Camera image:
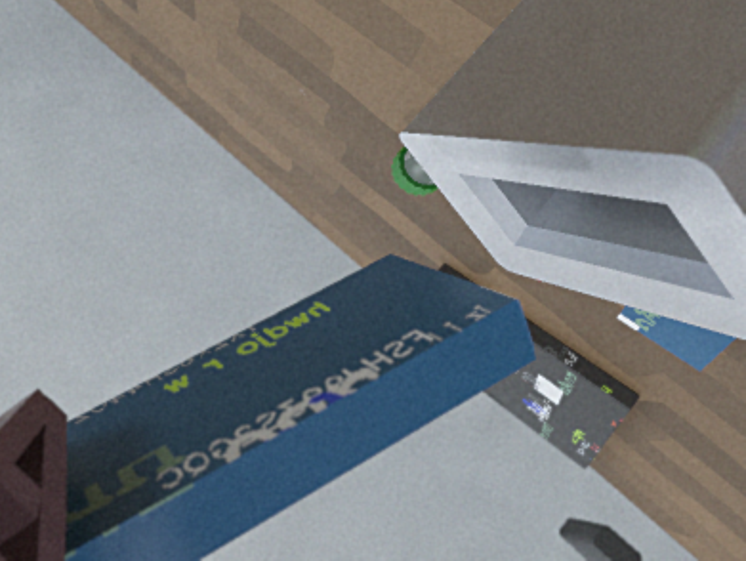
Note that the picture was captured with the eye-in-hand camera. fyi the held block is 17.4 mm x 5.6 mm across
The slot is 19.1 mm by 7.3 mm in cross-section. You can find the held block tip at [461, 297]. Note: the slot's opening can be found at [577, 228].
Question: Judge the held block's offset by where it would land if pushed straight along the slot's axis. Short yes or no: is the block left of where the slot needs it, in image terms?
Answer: Yes
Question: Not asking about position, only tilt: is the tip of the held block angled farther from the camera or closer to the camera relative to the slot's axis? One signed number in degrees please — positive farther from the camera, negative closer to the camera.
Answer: 13
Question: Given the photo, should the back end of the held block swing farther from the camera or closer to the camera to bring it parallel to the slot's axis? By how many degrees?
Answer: 13° farther
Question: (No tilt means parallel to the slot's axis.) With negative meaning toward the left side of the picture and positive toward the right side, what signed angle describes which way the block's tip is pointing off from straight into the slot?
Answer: +17°
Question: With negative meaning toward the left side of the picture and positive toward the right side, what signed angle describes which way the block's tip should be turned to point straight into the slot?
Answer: -17°
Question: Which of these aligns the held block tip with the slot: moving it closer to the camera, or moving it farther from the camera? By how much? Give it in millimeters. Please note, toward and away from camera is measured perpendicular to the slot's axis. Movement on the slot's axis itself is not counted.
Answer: 4 mm closer
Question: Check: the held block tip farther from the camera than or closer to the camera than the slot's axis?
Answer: Farther
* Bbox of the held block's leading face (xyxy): [403, 258, 533, 343]
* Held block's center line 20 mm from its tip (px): [280, 397]
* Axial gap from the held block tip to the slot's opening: 11 mm
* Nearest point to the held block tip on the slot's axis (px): [506, 315]
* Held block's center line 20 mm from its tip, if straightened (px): [323, 464]
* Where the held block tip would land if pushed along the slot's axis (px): [529, 215]
